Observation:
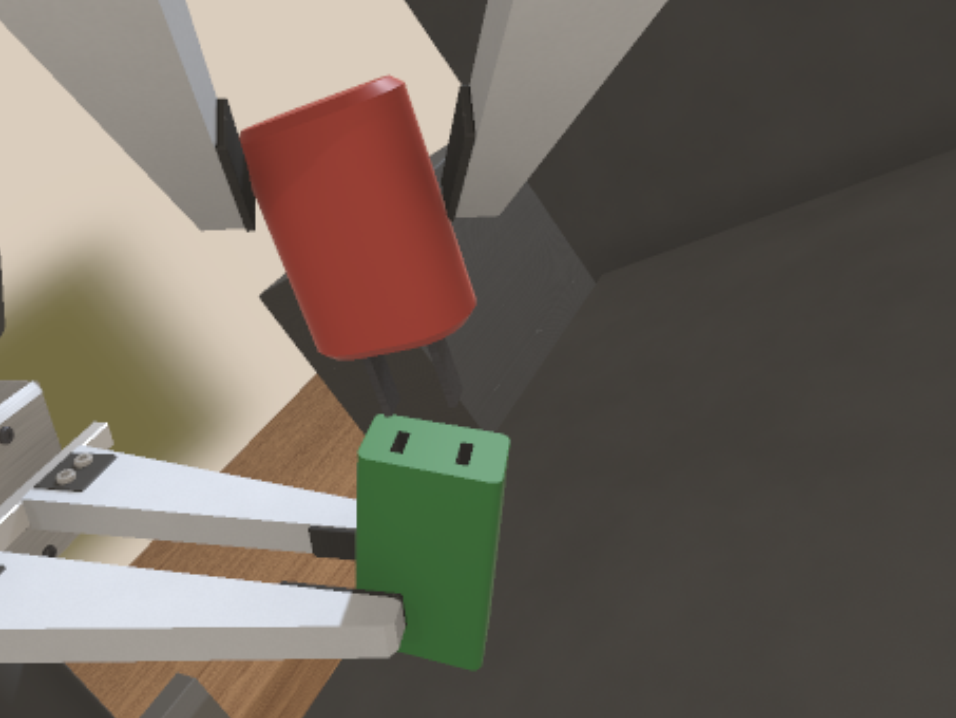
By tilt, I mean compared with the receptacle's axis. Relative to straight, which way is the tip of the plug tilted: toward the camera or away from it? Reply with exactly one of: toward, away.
toward
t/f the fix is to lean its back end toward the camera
true
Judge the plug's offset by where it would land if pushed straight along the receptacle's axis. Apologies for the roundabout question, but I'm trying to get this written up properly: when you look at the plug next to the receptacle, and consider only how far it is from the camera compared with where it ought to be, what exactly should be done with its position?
Move it farther from the camera
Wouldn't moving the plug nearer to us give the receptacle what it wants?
No
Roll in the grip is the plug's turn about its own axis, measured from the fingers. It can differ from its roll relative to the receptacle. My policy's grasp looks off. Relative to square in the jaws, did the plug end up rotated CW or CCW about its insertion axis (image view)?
CW
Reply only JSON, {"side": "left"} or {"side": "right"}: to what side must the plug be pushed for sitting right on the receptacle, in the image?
{"side": "right"}
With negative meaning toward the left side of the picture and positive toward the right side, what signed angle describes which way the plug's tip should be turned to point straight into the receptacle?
-21°
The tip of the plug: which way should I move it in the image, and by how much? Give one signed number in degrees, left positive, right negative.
21°
